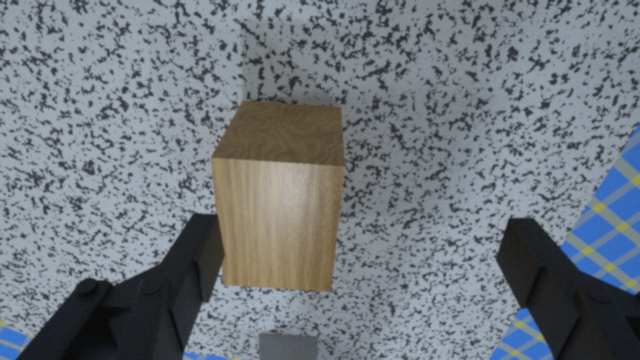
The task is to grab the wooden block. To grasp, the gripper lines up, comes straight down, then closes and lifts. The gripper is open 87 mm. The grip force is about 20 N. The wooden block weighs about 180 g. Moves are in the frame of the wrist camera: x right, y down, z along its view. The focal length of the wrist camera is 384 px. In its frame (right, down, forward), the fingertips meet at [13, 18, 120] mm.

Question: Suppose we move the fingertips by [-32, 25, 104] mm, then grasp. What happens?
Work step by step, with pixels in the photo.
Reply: Open fingertips: [212, 252] and [361, 255]
Their height above the table: 42 mm
Way in: clear.
The fingers overlap it by 26 mm from their tips.
Width at the pads: 56 mm
Once gripped, the pads press on it head-on.
Weight: about 180 g
Center of mass: [285, 192], 36 mm horizontally from the middle of where it's gripped
The pads can hold that.
Answer: It's held firmly, and lifts cleanly.

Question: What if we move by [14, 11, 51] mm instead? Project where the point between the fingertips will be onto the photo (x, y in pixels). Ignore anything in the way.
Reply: [379, 244]

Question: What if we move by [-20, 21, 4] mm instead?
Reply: [297, 299]
